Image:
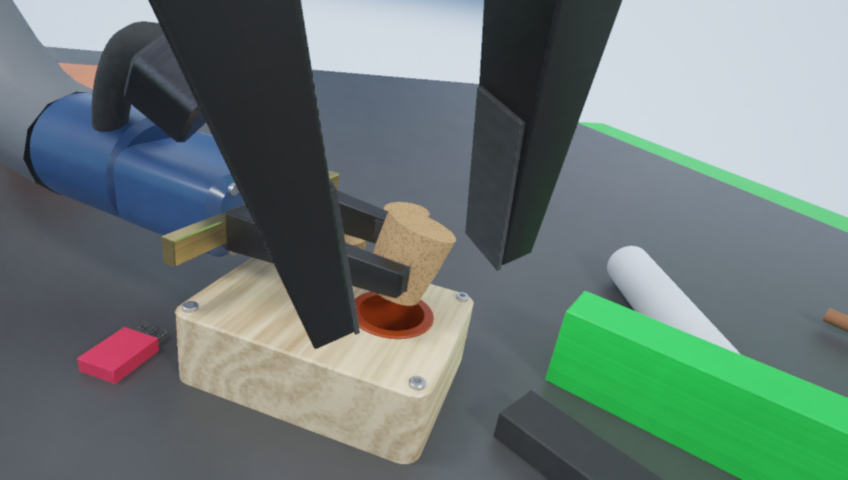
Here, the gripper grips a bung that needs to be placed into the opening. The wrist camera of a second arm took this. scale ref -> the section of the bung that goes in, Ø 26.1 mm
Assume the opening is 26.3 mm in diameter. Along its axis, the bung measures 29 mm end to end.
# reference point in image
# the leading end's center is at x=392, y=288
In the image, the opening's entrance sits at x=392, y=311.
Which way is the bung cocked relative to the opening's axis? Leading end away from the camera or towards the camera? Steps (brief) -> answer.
If it were straight, the bung would be seen about 60° from end-on
It's seen about 68° from end-on
Its upper end leans 68 - 60 = 8° away from the camera, so its leading end points towards the camera
Final answer: towards
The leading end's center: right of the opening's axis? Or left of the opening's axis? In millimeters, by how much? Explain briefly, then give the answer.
Leading end at x=392, y=288, opening at x=392, y=311
Gap along the axis ≈ 10.3 mm
Pushed straight in, it lands at x=389, y=310
Its miss has a component of 2.8 px left
Scale that way ≈ 2.51 px/mm
Offset = 2.8 / 2.51 = 1.1 mm
Final answer: left, 1.1 mm
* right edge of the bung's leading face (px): x=419, y=299
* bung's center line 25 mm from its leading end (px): x=418, y=233
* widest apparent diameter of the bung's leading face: 59 px
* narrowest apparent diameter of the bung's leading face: 23 px
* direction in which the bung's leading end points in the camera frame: [-0.41, 0.87, 0.28]
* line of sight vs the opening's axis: 57°
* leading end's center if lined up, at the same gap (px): x=395, y=289
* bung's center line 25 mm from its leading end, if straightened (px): x=400, y=230
